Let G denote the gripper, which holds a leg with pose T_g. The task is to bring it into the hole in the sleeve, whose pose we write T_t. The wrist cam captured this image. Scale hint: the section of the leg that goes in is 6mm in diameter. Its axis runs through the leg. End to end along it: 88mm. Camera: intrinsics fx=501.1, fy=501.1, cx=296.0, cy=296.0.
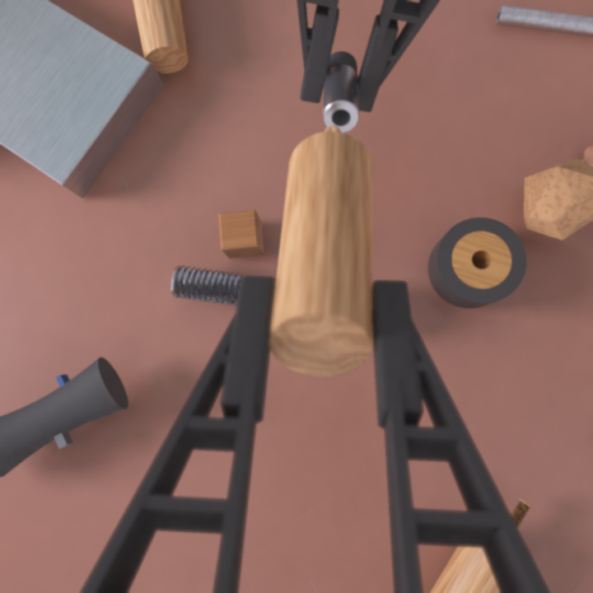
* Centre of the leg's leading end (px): (332, 133)
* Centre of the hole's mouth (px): (341, 117)
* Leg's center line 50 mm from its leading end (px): (327, 229)
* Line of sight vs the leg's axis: 28°
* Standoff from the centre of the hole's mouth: 8 mm
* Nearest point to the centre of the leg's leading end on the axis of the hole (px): (341, 132)
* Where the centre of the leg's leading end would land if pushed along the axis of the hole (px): (332, 118)
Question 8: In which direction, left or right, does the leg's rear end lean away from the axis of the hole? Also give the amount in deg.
Left, 1°
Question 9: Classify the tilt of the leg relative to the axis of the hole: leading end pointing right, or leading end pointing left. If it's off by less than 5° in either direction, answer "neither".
neither
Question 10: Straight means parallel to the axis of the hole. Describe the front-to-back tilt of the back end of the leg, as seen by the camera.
Leaning toward the camera
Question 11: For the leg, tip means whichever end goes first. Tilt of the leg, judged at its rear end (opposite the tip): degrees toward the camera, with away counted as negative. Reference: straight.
7°
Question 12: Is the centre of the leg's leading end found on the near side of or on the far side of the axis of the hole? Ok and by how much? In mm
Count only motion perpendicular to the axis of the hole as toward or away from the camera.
0 mm
